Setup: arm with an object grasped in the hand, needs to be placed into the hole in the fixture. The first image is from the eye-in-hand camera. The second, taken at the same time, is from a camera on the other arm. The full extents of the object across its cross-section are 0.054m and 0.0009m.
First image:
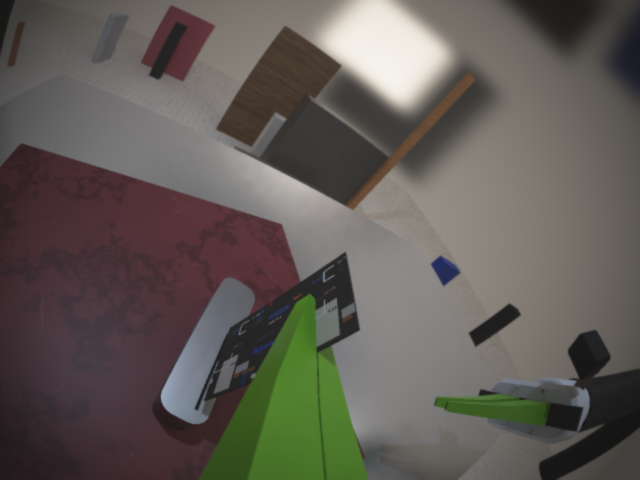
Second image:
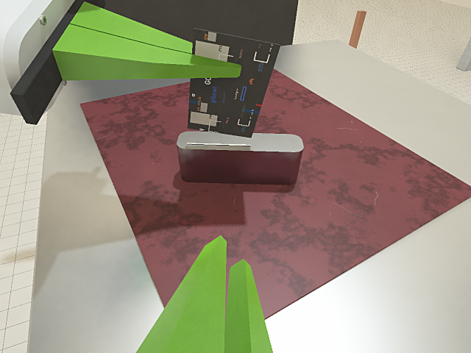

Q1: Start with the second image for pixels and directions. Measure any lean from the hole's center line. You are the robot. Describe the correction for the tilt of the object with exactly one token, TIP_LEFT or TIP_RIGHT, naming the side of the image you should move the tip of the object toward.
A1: TIP_RIGHT
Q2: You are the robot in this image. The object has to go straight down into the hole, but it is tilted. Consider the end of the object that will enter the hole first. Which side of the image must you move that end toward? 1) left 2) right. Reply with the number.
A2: 2
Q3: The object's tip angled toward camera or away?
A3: away
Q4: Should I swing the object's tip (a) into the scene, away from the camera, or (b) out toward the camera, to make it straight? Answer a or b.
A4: b
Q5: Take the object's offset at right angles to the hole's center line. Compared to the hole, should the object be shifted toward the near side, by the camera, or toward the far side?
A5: Toward the near side, 1 mm.
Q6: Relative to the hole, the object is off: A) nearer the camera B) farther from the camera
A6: B
